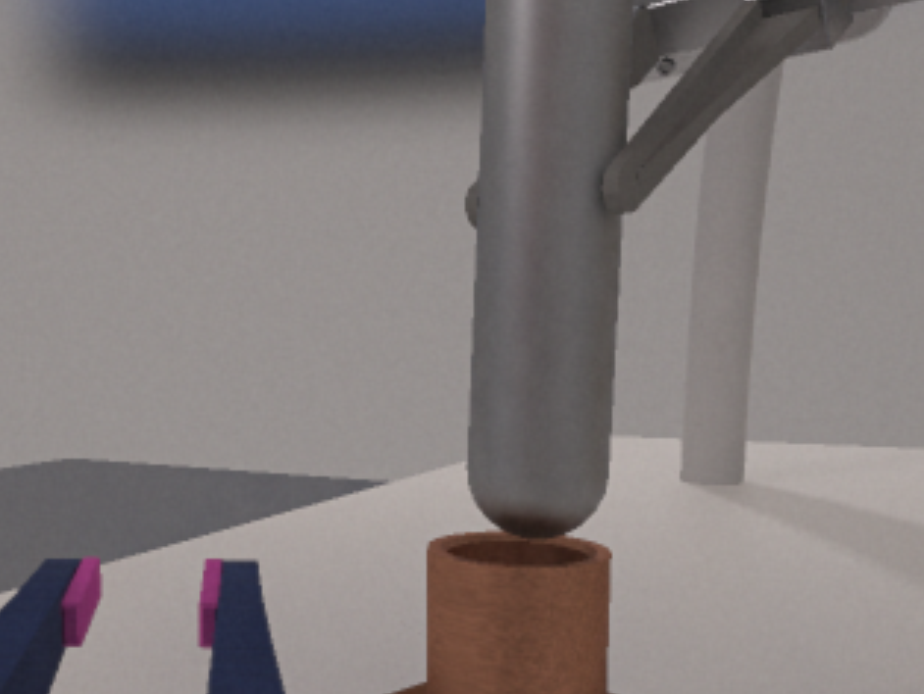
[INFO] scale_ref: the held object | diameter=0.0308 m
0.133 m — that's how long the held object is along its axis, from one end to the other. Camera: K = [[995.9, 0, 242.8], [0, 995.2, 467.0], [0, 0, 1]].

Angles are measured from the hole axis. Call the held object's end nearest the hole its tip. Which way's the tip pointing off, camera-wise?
Toward the camera.
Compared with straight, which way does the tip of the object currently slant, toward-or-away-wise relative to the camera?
Toward the camera
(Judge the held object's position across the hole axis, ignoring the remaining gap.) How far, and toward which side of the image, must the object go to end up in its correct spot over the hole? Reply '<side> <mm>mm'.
left 3.5mm
